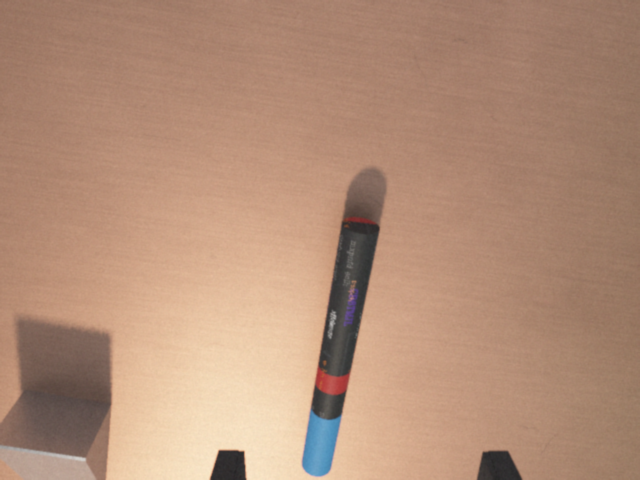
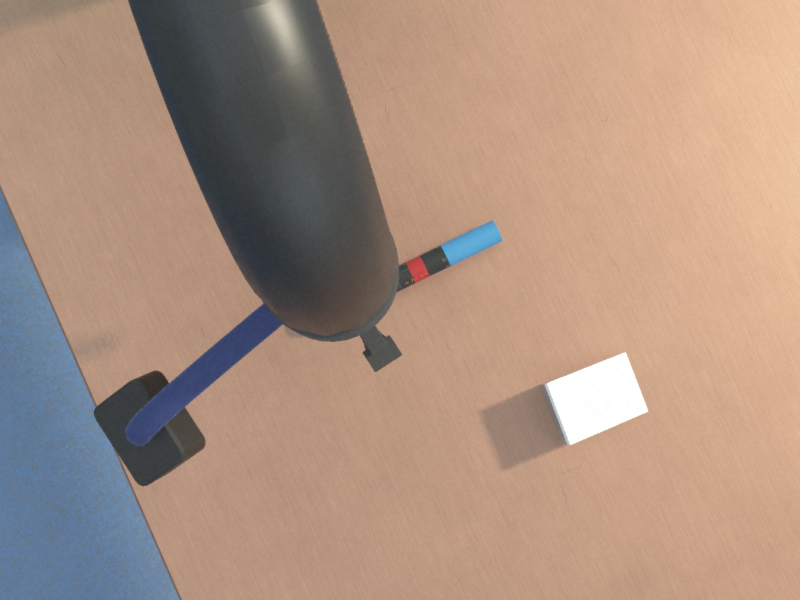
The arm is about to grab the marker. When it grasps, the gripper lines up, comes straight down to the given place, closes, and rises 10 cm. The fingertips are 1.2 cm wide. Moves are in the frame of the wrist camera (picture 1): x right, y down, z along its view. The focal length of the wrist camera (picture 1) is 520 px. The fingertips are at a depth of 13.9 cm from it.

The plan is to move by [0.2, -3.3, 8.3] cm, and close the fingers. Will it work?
No

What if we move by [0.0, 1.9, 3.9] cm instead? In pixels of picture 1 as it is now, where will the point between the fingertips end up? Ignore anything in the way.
[353, 471]

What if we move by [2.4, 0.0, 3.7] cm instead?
[423, 417]
